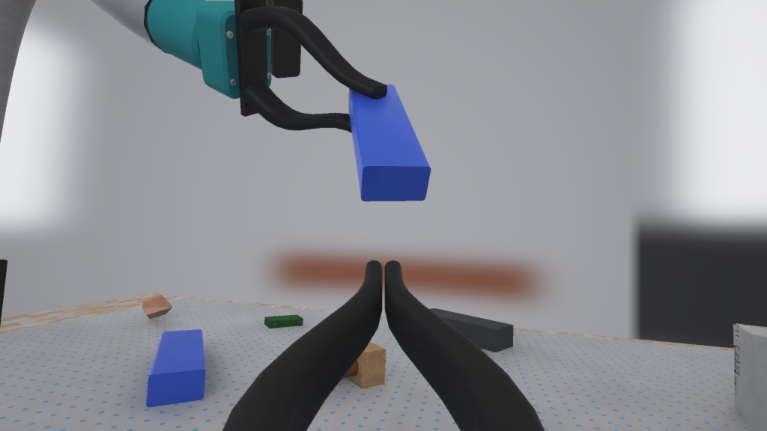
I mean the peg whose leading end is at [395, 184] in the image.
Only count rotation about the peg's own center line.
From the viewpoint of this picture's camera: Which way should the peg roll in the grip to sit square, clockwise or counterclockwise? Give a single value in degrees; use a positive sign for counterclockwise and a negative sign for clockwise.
-5.6
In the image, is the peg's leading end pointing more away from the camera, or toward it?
toward
